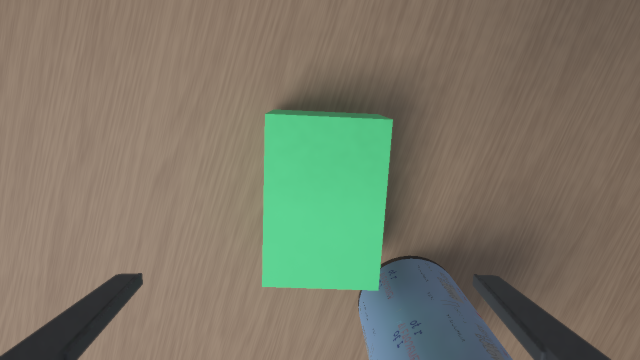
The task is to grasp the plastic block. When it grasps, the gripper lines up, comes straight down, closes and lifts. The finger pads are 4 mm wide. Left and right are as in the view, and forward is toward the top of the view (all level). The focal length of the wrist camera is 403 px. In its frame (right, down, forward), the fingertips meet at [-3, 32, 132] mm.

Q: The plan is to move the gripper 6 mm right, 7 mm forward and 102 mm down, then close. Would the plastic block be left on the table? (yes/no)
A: no

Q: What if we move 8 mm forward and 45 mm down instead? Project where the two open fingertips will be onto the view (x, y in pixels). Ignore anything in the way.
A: [183, 213] and [433, 215]

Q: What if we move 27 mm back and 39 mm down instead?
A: [185, 294] and [433, 295]

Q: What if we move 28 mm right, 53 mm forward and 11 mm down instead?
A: [229, 112] and [557, 116]
